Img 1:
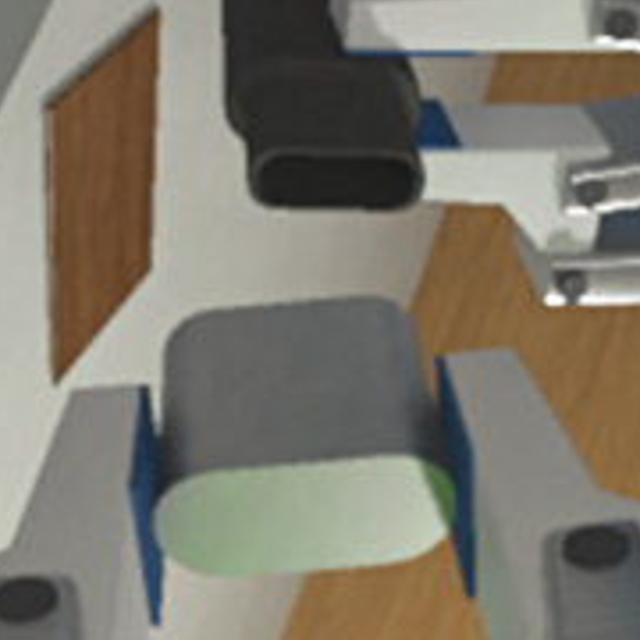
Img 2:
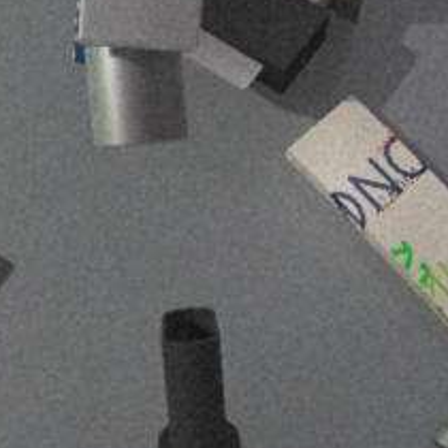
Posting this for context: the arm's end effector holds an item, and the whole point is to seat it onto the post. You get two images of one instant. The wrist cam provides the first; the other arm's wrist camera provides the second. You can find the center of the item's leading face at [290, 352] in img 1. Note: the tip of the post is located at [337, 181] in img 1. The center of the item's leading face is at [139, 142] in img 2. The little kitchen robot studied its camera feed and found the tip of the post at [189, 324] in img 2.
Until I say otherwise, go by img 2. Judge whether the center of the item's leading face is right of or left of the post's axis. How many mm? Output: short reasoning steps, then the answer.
Leading end at [139, 142], post at [189, 324]
Gap along the axis ≈ 25.4 mm
Pushed straight on, it lands at [155, 316]
Its miss has a component of 32.9 px left
Scale that way ≈ 6.99 px/mm
Offset = 32.9 / 6.99 = 4.7 mm
Answer: 4.7 mm left

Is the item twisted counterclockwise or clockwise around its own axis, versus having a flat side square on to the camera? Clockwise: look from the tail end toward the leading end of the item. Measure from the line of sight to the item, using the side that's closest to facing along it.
Counterclockwise

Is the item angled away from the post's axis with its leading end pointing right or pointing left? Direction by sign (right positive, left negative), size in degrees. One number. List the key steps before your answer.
Leading end at [139, 142]
10 mm back along its center line: [132, 73]
If it were straight, that would be at [132, 73]
The difference has a component of 0.0 px right
At about 7.1 px/mm, that's 0.0 / 7.1 = 0.0 mm
Its tail end leans asin(0.0 / 10) = 0° that way
Answer: 0

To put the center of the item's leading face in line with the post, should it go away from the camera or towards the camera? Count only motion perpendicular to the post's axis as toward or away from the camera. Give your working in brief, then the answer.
Img 2: leading end at [139, 142], post at [189, 324]
Img 1: leading end at [290, 352], post at [337, 181]
Let g be the gap along the axis, d the offset away from img 2's camera, and s the offset to the right in img 2
s ≈ -4.7 mm
In img 2 it looks 26.2 mm out along the axis: 0.97 g + 0.25 d + 0.01 s = 26.2
In img 1 it looks -7.2 mm across the axis (right is positive): -0.98 d + 0.21 s = -7.2
Solving: g = 25.4 mm, d = 6.3 mm
Answer: Towards

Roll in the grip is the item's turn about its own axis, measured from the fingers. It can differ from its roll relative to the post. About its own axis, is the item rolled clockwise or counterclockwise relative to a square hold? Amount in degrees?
0°

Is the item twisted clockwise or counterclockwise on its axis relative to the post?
Counterclockwise
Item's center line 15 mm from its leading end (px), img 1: [299, 453]
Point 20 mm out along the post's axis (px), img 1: [354, 280]
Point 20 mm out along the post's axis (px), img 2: [176, 180]
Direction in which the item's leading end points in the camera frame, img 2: [0.09, 0.97, 0.22]
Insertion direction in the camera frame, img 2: [0.09, 0.97, 0.23]
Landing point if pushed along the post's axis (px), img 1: [278, 217]
